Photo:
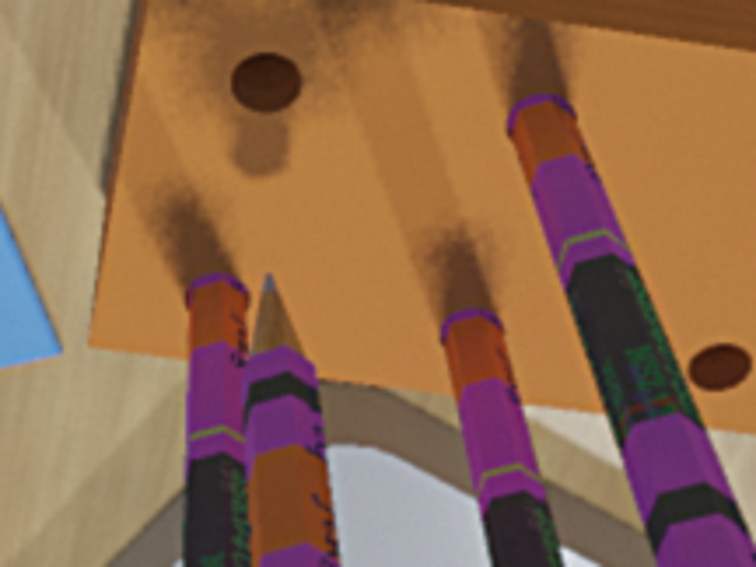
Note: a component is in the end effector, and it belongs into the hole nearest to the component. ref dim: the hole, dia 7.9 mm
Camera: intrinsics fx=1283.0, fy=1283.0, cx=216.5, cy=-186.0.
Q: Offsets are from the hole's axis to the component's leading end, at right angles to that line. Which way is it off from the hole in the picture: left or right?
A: Left

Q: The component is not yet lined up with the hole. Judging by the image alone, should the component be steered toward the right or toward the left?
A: Toward the right

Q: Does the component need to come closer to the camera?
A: Yes.

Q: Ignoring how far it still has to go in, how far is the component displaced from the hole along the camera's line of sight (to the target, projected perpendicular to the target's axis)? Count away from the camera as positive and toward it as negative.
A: +13 mm

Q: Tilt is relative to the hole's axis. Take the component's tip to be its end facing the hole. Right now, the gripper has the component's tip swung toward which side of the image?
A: Left

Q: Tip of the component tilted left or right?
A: Left

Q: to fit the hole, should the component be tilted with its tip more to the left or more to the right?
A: right
